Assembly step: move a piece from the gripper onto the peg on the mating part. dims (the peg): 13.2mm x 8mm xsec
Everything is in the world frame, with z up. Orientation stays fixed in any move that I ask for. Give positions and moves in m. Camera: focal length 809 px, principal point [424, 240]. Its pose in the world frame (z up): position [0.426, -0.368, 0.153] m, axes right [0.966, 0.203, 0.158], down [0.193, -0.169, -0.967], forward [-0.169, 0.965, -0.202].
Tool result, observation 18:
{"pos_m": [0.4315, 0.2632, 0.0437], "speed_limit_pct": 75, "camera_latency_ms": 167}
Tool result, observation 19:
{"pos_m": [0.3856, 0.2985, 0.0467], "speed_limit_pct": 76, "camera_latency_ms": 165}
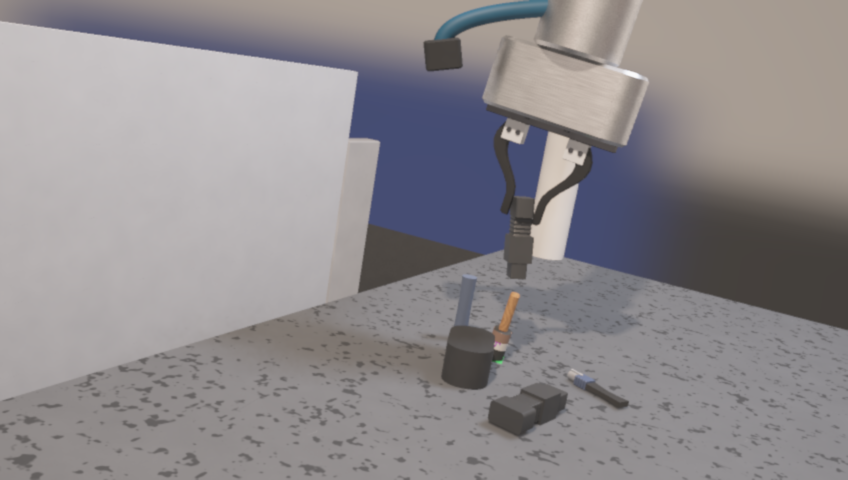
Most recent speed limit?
76%

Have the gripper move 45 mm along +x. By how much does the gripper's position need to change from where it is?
[0.0450, 0.0000, 0.0000]
